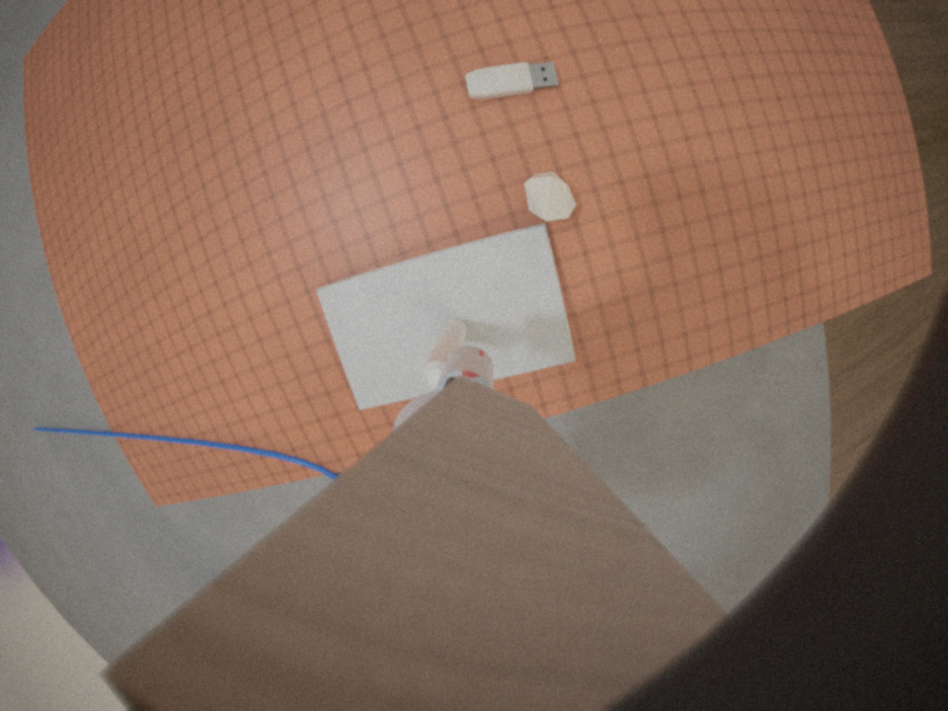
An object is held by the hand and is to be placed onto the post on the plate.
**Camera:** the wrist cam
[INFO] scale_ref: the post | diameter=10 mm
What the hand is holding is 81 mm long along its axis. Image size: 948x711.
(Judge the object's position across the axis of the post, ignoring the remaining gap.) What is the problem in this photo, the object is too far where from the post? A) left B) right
B
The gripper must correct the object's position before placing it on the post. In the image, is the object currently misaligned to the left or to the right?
To the right
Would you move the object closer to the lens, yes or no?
No
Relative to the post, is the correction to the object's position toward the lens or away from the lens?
Away from the lens
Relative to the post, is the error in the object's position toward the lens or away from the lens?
Toward the lens
